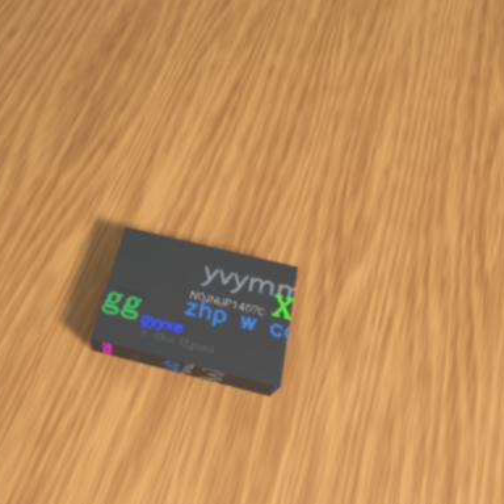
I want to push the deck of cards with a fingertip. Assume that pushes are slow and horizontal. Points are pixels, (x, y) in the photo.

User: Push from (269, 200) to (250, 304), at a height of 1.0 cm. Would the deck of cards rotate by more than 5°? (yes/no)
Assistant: yes
